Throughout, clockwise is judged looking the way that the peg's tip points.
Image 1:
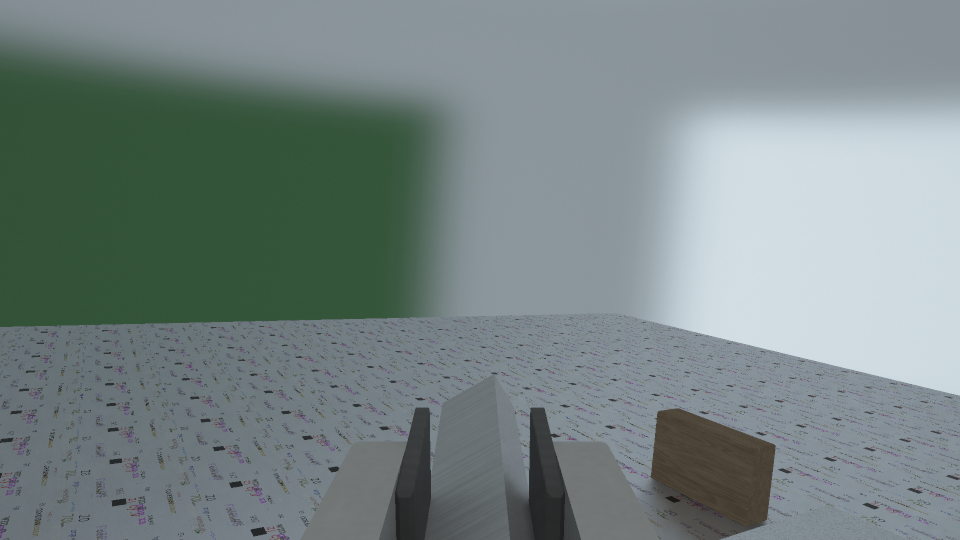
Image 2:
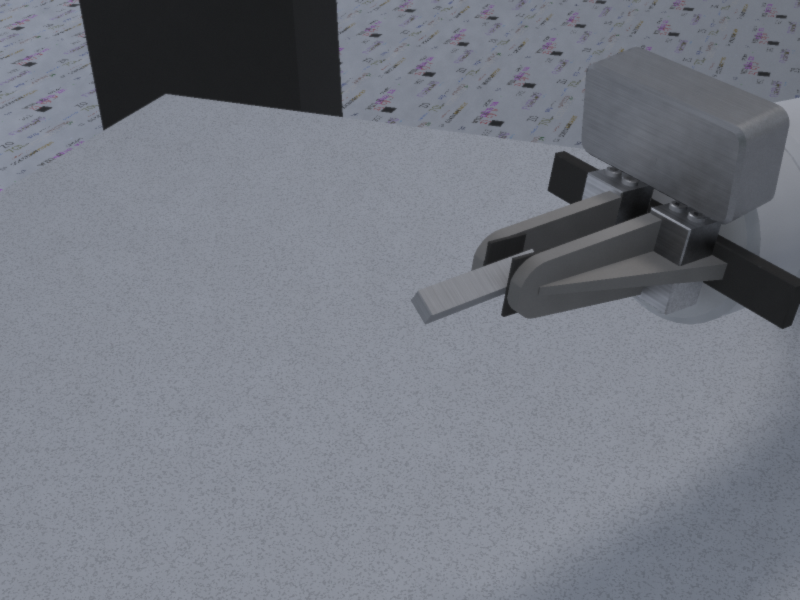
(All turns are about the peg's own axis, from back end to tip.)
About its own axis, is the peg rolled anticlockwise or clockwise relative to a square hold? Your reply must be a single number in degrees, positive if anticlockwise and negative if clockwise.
30.2
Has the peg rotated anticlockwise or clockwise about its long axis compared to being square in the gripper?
Anticlockwise
